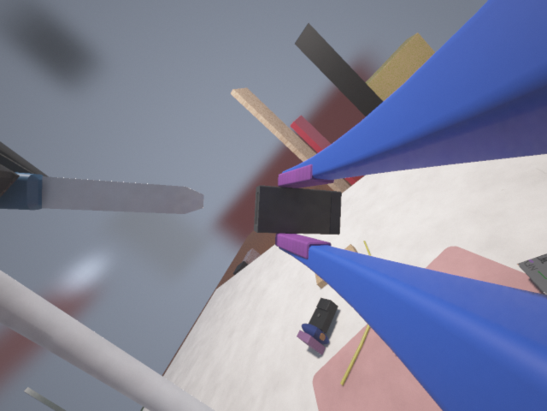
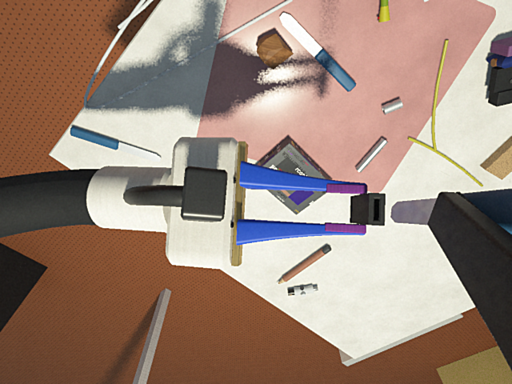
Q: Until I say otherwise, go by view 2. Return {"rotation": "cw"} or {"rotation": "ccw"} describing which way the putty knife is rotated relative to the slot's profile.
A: {"rotation": "cw"}
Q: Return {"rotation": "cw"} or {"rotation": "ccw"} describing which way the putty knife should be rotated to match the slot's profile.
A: {"rotation": "ccw"}
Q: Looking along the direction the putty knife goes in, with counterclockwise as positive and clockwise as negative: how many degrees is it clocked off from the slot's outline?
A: -5.2°
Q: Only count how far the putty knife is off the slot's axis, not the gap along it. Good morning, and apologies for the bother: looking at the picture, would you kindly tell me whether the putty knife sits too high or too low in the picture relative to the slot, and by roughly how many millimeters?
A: Too low, by 2 mm
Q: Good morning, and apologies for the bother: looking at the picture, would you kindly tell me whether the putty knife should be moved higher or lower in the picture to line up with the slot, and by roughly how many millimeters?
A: Higher, by 2 mm
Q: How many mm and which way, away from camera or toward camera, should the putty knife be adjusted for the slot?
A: 1 mm away from the camera.
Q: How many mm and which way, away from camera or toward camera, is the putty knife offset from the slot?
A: 1 mm toward the camera.
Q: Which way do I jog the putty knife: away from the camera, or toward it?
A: away
